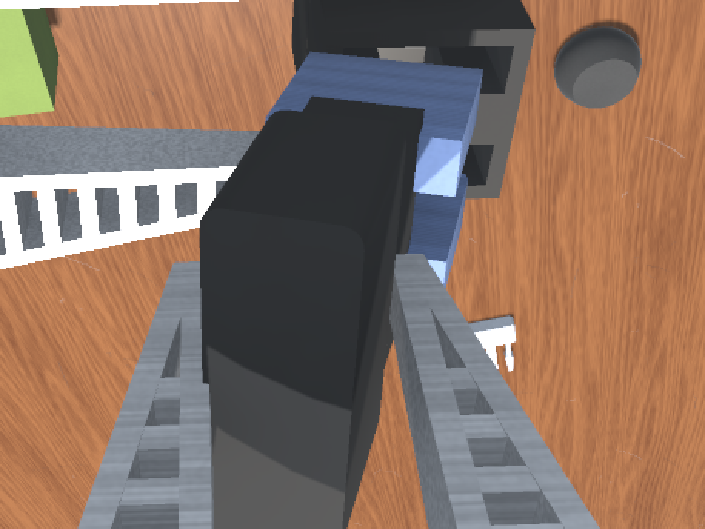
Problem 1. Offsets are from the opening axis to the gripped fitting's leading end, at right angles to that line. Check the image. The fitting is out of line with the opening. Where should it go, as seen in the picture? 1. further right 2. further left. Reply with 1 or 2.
1

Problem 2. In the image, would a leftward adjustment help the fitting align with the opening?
No

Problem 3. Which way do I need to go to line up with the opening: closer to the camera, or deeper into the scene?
Deeper into the scene.

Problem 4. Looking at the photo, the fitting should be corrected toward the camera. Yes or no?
No

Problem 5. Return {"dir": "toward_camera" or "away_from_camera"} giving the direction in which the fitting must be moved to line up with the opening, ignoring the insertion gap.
{"dir": "away_from_camera"}

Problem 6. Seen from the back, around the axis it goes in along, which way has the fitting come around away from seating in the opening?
Counterclockwise

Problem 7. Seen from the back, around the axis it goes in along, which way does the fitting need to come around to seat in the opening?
Clockwise

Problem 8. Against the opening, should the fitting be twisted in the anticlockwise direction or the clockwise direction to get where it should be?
clockwise

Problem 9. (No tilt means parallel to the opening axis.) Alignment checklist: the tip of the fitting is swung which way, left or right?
right

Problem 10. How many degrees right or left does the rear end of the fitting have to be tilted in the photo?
15° right.

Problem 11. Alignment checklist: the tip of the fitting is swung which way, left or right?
right

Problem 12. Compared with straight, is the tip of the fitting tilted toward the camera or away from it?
The tip is tilted 14° away from the camera.

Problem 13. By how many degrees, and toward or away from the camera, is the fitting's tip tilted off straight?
14 degrees, away from the camera.

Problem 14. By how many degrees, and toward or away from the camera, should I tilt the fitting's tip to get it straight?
14 degrees, toward the camera.
